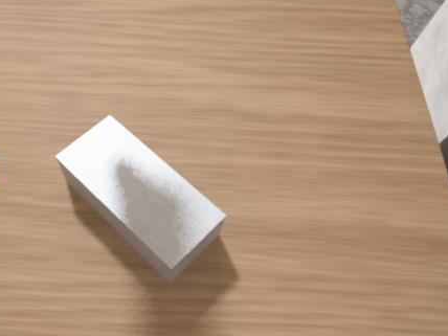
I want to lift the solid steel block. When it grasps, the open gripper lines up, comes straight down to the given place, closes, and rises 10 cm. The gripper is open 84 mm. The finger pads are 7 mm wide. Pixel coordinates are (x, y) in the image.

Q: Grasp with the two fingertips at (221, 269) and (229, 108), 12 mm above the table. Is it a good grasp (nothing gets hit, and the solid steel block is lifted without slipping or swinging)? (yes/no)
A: no
